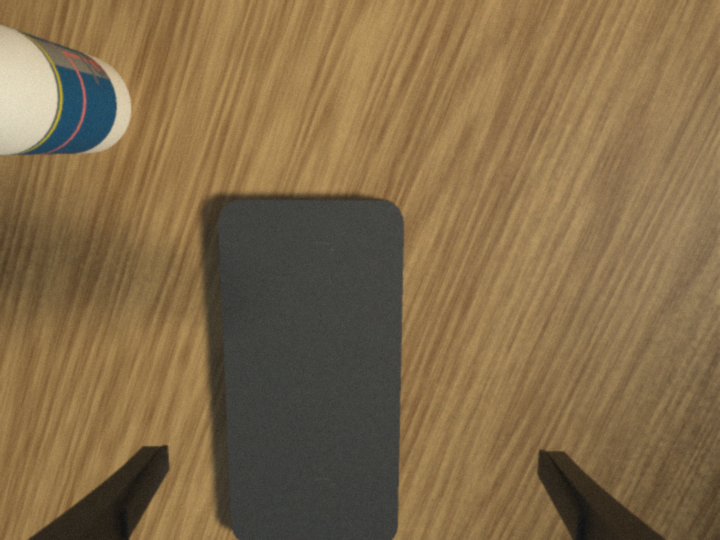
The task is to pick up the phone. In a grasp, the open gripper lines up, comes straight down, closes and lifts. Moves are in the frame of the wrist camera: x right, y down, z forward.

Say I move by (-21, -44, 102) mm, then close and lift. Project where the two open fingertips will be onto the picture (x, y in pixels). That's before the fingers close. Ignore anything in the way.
(196, 283) and (420, 286)

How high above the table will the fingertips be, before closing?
4 mm

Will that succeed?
Yes

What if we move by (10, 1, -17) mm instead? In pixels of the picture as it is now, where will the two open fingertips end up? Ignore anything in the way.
(188, 481) and (600, 486)

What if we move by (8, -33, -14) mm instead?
(183, 340) and (588, 345)

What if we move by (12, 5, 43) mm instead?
(246, 432) and (534, 436)

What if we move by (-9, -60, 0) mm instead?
(135, 232) and (504, 237)

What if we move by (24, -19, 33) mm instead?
(277, 365) and (581, 369)

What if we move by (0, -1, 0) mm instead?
(169, 451) and (537, 456)
